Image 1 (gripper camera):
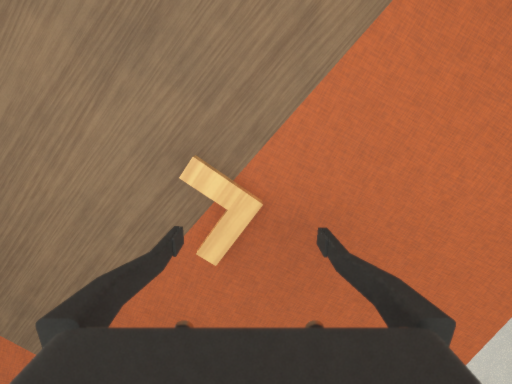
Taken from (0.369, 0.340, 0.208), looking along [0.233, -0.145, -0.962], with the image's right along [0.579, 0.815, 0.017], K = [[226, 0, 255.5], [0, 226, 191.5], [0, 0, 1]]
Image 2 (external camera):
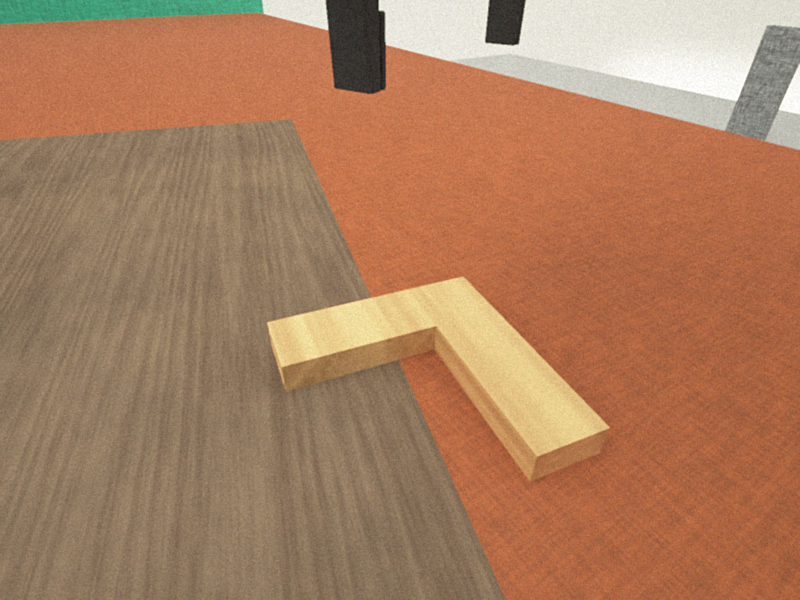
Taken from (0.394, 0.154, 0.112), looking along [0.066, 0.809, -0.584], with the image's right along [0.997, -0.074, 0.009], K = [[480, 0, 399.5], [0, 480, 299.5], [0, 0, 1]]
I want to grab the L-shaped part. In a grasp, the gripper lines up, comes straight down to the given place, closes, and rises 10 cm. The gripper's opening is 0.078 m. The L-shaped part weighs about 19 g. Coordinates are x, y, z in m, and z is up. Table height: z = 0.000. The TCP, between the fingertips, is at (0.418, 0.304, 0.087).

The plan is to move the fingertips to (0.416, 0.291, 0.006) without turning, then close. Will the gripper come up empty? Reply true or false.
false

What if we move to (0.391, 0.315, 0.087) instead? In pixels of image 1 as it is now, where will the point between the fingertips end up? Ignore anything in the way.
(237, 189)

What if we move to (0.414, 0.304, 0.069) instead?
(247, 218)

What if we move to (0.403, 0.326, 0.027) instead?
(262, 172)

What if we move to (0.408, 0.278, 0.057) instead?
(213, 224)

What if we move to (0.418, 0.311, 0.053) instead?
(259, 208)

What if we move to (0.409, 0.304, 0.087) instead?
(241, 223)

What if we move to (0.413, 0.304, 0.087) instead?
(245, 228)
